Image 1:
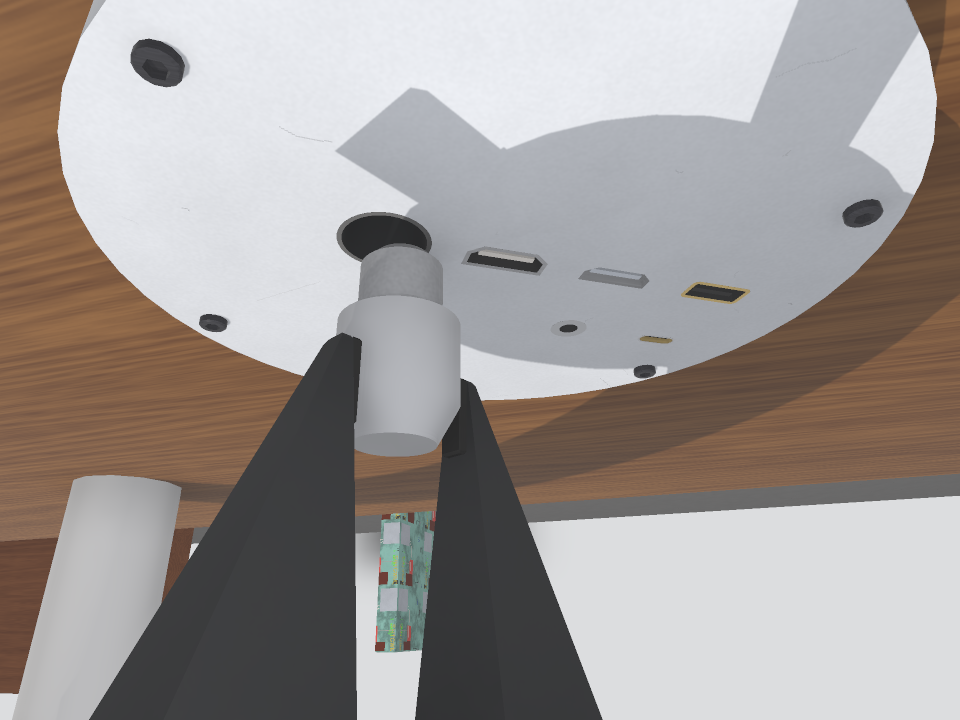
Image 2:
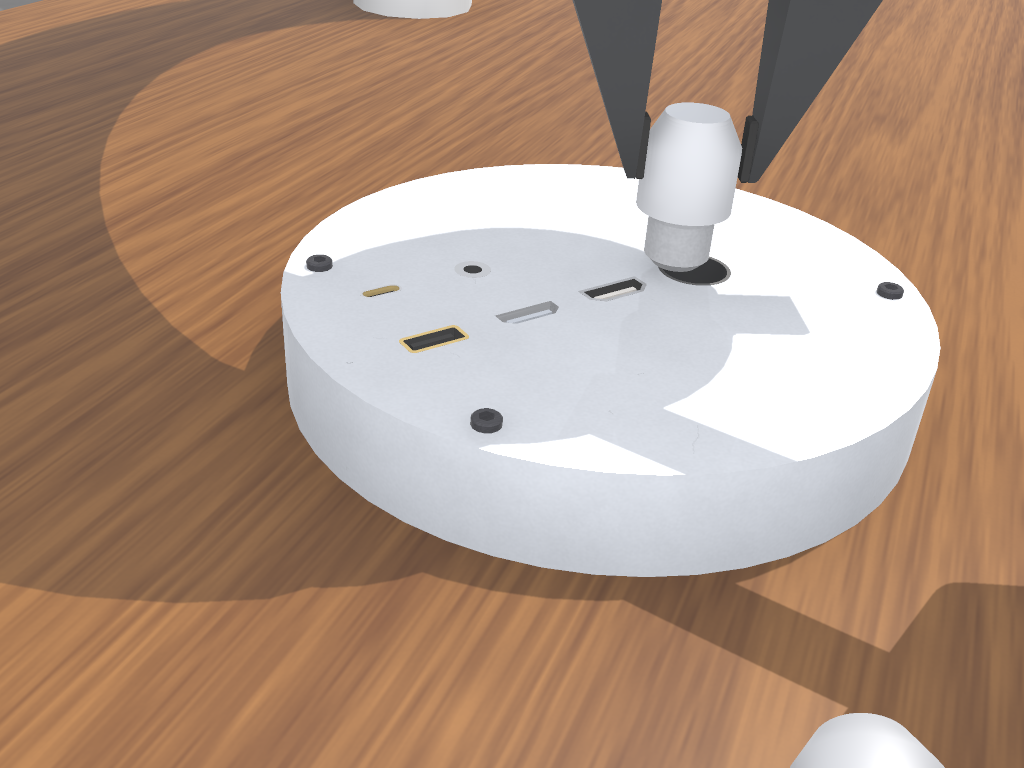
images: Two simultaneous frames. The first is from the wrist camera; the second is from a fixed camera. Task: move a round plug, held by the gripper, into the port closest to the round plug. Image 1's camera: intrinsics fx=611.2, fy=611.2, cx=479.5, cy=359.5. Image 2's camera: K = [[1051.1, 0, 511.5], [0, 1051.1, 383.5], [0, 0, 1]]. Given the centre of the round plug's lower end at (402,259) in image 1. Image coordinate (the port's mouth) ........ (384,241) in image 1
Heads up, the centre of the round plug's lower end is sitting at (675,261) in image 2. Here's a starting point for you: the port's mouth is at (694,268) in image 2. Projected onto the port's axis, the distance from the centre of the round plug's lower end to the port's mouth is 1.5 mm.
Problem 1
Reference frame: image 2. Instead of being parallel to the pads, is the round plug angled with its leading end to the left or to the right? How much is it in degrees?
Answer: 0°
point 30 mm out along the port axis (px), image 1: (375,394)
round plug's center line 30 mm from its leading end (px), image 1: (395,410)
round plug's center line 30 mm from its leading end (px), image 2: (693,139)
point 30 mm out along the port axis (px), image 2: (714,147)
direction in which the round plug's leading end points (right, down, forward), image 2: [-0.05, 0.84, 0.54]
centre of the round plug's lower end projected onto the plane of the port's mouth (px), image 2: (674,267)
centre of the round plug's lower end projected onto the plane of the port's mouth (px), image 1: (403,252)
